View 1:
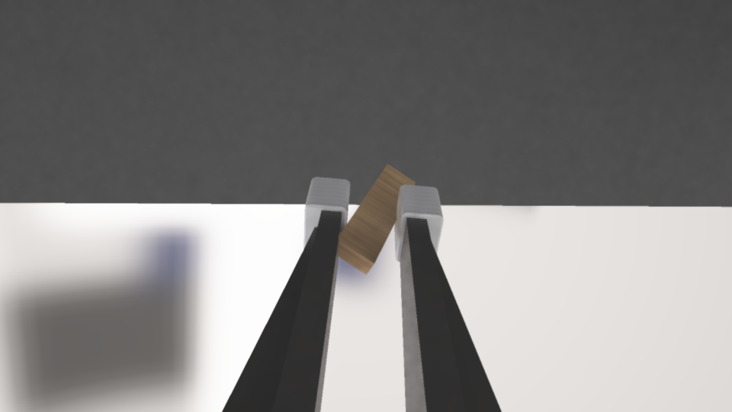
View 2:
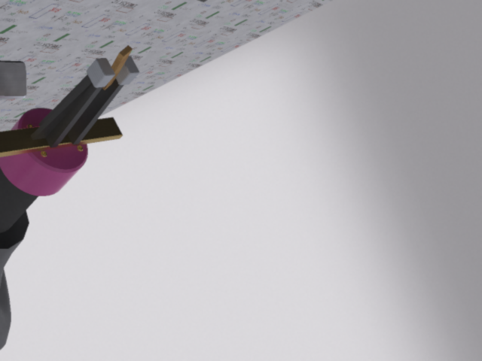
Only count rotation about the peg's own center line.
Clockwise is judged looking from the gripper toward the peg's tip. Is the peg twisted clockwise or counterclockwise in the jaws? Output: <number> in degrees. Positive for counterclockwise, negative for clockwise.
-24

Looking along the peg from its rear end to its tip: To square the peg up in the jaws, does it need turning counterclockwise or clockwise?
Counterclockwise

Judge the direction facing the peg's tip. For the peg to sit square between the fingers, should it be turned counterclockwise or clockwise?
Clockwise
